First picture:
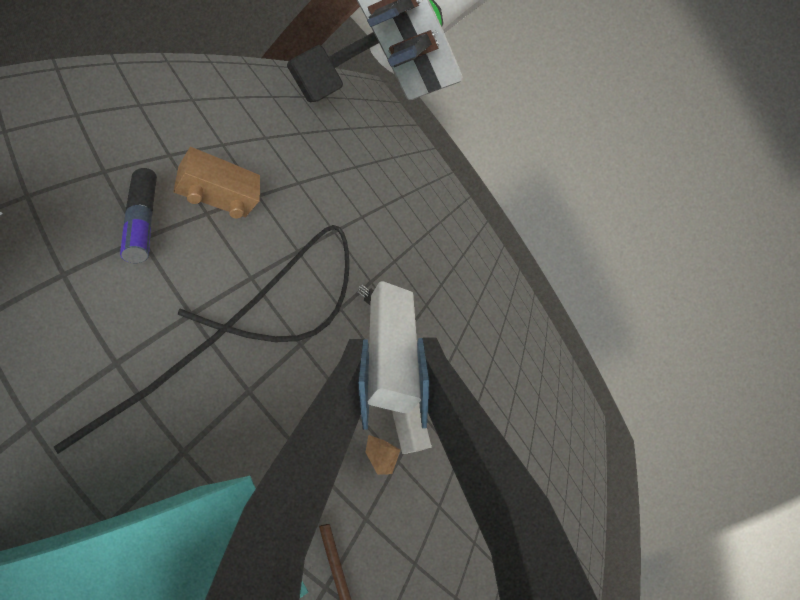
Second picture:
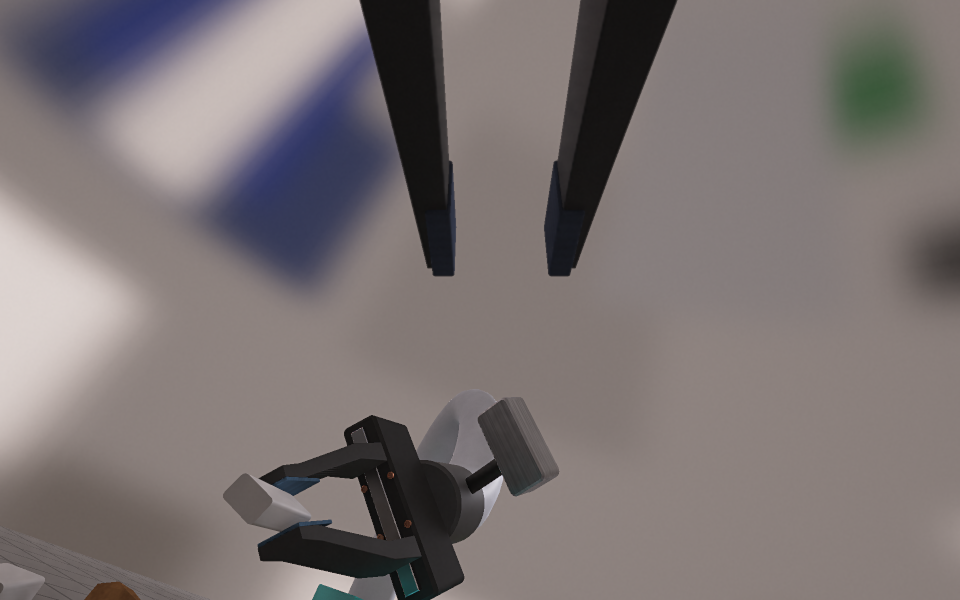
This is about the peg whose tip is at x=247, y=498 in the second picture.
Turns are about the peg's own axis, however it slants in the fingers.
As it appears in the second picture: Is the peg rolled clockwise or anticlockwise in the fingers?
Anticlockwise
